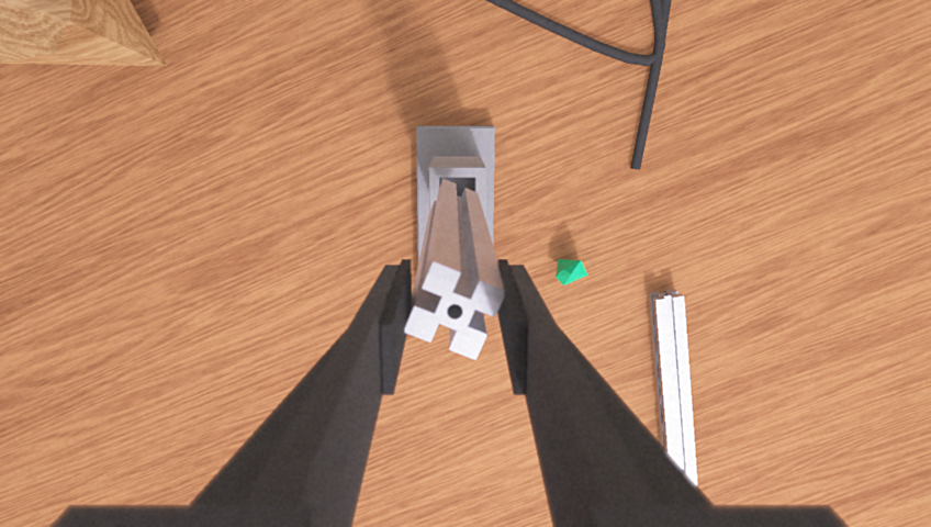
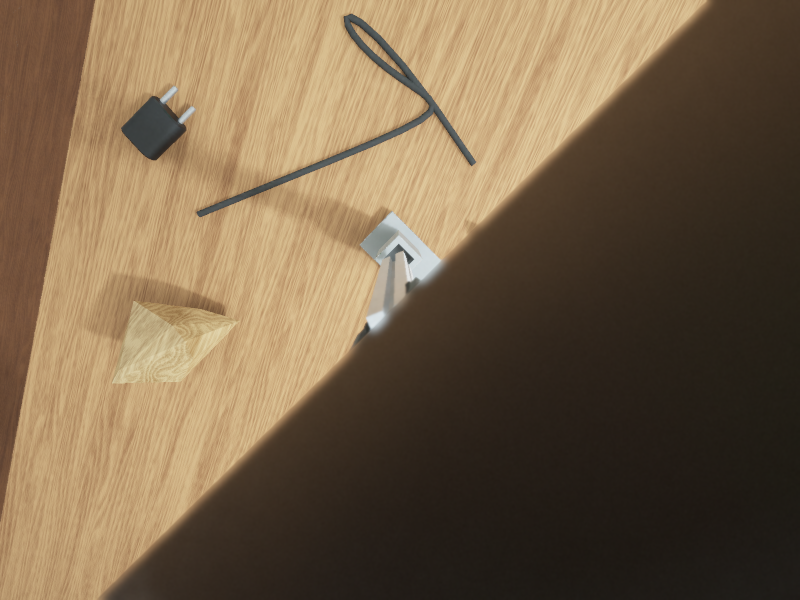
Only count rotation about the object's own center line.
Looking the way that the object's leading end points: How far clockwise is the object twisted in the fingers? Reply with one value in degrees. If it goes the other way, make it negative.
23
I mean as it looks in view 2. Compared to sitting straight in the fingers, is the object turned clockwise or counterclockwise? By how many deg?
23 deg clockwise
